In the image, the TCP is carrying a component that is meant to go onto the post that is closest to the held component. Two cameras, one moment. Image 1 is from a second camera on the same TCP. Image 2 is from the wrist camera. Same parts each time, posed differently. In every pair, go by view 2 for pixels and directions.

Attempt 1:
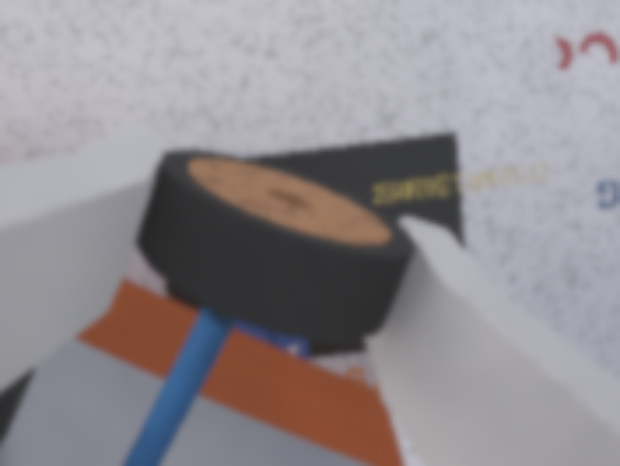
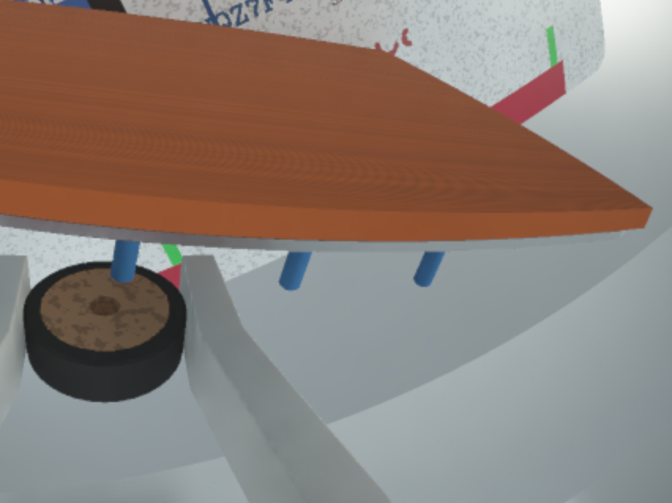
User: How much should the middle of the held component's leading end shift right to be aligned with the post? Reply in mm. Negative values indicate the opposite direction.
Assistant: 2.9
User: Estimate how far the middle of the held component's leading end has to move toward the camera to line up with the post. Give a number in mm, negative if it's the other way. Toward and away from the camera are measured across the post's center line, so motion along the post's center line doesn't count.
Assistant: -1.8
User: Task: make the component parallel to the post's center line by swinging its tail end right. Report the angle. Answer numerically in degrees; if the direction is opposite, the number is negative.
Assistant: -7
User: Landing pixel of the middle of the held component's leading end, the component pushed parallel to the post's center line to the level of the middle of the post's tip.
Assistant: (109, 279)

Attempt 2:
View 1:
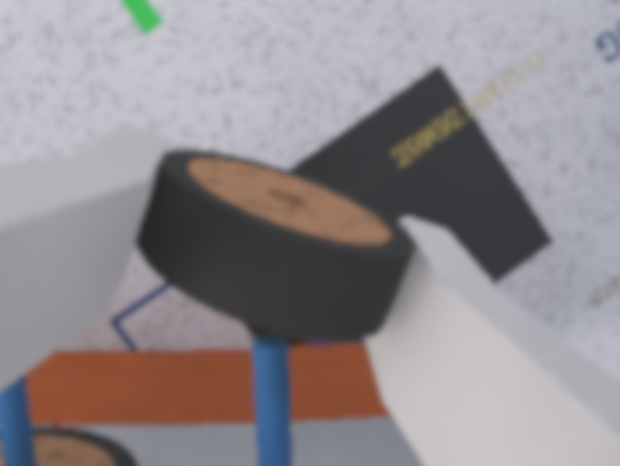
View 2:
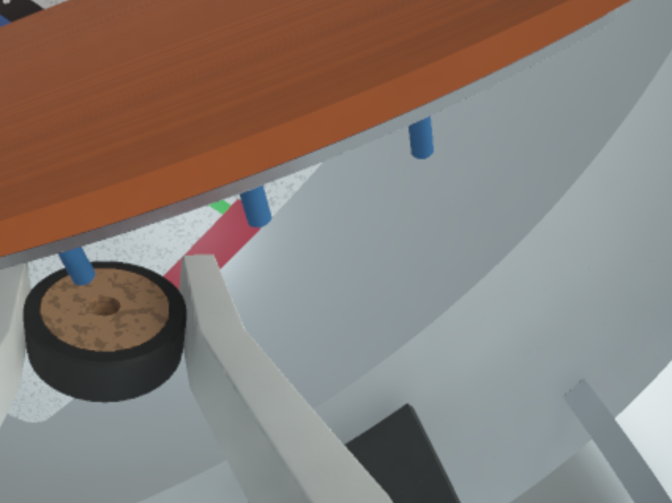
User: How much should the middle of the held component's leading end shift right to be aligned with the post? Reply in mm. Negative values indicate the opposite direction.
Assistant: -1.1
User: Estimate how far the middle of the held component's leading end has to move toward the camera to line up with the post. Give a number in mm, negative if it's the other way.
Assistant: -0.6
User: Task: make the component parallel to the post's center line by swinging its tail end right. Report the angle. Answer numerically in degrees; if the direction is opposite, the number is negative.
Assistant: 21
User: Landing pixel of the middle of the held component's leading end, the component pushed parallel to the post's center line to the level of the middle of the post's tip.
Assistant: (90, 278)

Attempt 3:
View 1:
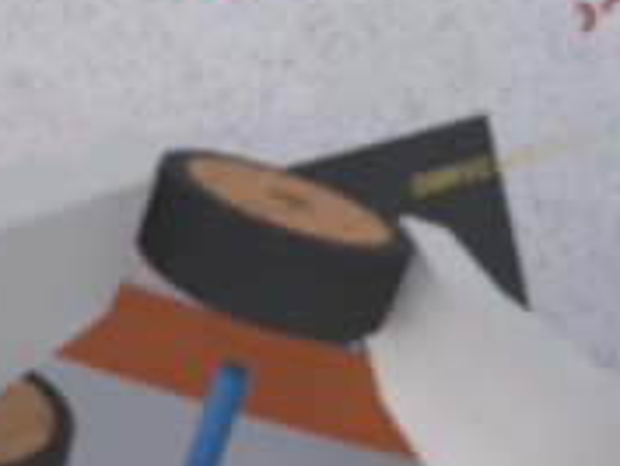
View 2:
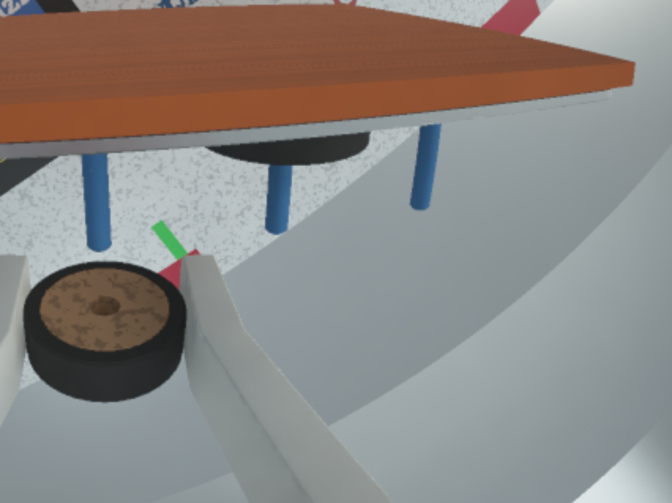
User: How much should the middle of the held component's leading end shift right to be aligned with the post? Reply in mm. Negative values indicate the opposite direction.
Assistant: -0.5
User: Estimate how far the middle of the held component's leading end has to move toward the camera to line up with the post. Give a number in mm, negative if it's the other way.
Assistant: -0.8
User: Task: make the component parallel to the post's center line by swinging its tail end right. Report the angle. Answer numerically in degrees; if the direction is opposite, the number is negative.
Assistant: 2
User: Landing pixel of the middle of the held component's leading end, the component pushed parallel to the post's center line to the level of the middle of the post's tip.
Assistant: (101, 249)

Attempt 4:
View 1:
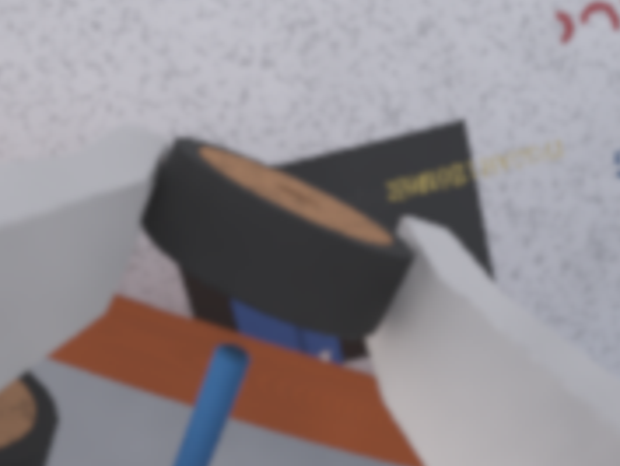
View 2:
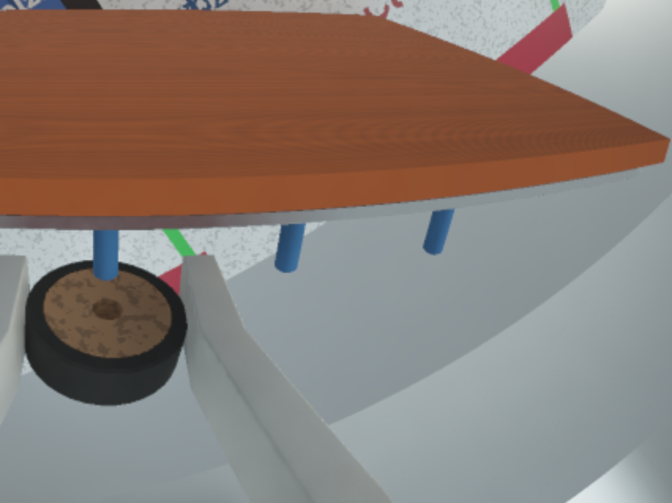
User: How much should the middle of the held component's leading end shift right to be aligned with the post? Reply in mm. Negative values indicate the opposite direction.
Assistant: -0.5
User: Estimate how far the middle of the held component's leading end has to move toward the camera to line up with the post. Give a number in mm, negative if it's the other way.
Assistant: 2.2
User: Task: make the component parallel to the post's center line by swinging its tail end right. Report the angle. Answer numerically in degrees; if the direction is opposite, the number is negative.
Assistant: 6
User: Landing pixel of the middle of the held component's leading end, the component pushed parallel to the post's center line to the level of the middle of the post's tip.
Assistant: (108, 269)

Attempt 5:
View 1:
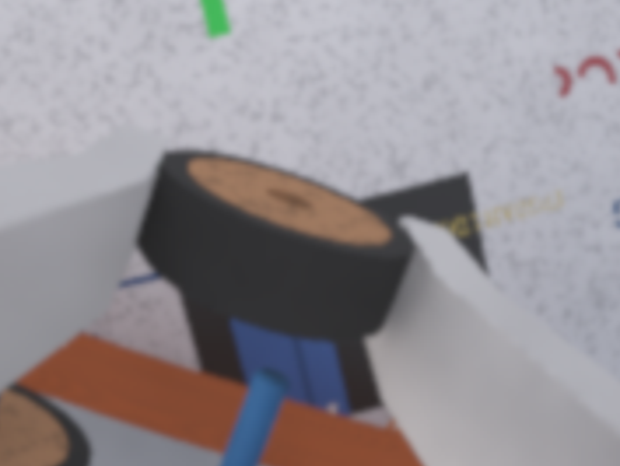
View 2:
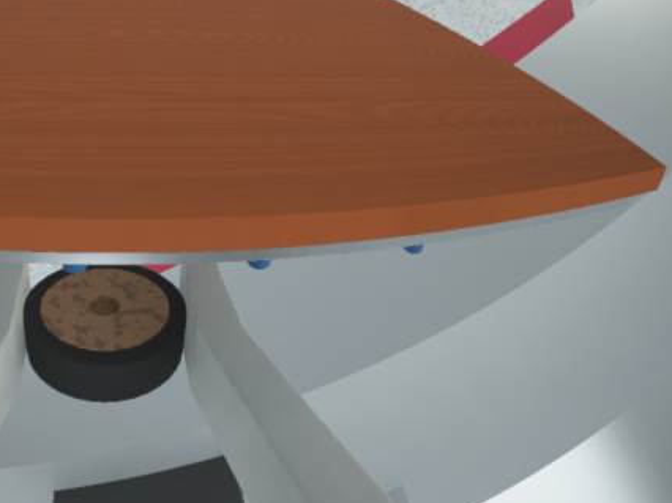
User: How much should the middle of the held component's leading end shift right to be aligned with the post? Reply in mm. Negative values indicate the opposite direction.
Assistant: -7.2
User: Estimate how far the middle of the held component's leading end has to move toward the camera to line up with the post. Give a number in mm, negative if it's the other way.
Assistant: 0.7
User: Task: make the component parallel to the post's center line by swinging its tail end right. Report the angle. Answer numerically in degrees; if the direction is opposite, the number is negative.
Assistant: 0
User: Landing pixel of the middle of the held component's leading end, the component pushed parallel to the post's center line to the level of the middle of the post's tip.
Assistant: (105, 265)

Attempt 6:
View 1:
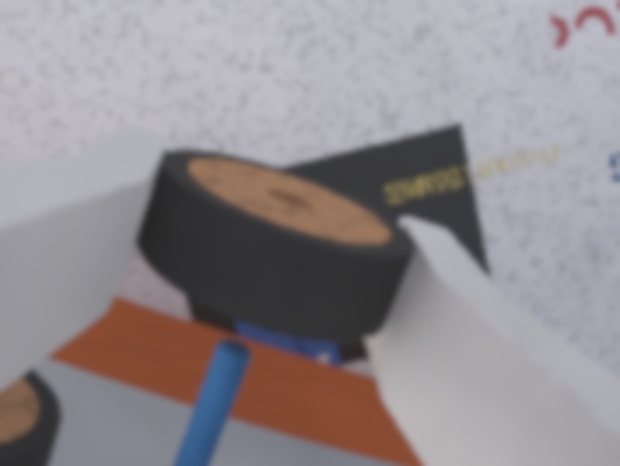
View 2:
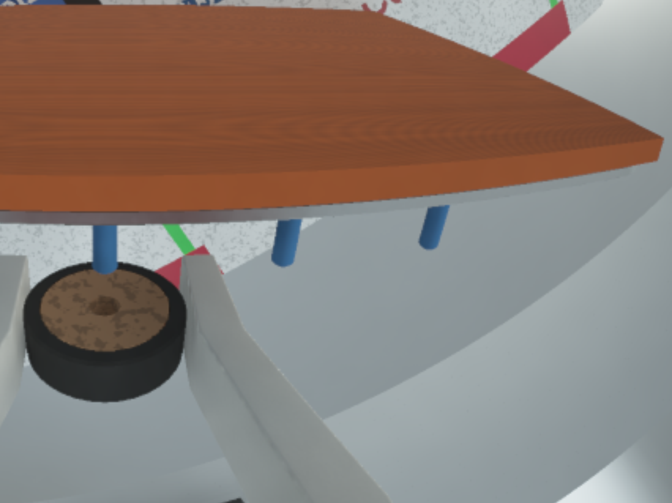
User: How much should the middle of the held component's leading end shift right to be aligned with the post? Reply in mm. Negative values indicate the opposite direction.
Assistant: 0.0
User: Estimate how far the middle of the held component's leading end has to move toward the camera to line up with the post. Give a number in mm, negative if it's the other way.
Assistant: 0.0
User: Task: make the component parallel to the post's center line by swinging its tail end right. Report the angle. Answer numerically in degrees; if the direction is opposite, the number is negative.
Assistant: 0
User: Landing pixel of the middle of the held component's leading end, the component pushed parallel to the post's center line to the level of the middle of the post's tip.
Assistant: (104, 268)
